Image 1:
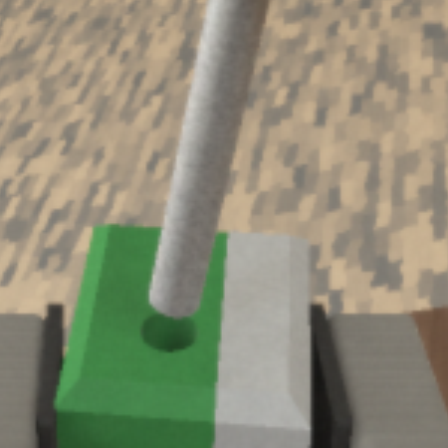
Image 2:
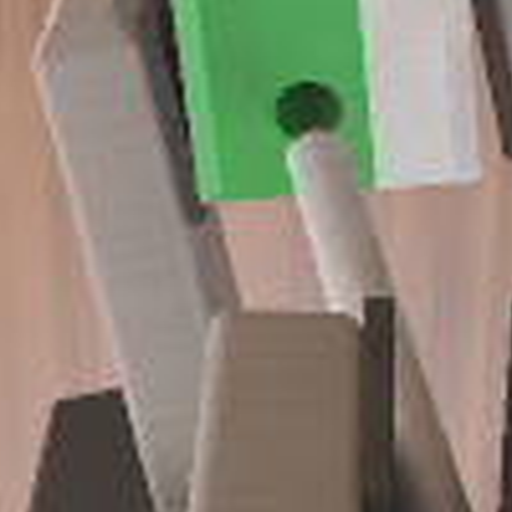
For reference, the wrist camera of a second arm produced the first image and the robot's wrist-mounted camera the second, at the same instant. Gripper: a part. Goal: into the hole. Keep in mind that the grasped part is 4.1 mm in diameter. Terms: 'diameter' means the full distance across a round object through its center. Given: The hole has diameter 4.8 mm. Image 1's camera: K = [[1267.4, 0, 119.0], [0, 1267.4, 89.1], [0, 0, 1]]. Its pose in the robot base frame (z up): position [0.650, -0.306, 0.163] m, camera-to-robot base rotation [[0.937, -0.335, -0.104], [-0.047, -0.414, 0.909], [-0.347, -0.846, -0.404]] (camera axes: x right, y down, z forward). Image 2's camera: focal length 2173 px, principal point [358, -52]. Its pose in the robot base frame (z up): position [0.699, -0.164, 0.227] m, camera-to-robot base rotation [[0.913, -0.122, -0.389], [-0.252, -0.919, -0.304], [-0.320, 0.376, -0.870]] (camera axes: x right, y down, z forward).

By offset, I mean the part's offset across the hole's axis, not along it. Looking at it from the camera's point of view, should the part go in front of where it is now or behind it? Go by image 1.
behind
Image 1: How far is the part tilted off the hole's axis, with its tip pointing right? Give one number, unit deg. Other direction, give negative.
-9
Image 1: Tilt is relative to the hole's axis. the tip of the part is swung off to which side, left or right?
left
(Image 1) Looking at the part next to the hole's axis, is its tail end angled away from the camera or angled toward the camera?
Toward
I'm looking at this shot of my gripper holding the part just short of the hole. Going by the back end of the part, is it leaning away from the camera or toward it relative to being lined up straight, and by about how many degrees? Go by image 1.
Toward the camera, 2°
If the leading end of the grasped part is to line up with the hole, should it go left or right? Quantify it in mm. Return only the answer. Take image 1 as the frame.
0 mm
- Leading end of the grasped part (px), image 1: [173, 304]
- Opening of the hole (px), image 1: [169, 331]
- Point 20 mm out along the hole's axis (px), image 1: [170, 129]
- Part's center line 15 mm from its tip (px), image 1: [205, 156]
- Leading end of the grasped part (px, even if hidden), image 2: [315, 152]
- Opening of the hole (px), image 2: [307, 111]
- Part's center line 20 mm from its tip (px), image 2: [370, 323]
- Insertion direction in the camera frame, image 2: [-0.03, -0.43, 0.90]
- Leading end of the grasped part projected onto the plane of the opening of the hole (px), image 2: [314, 123]
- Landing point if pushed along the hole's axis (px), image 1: [172, 340]
